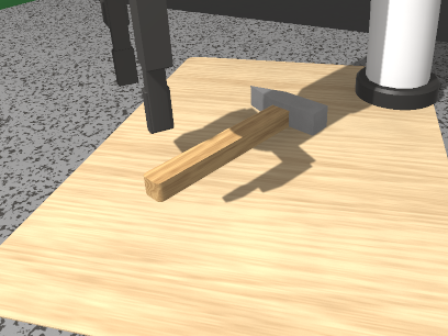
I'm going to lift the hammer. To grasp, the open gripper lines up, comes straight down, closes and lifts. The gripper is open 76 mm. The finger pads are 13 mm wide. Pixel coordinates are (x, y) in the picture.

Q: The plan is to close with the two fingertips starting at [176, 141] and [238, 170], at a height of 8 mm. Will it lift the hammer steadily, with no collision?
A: No.
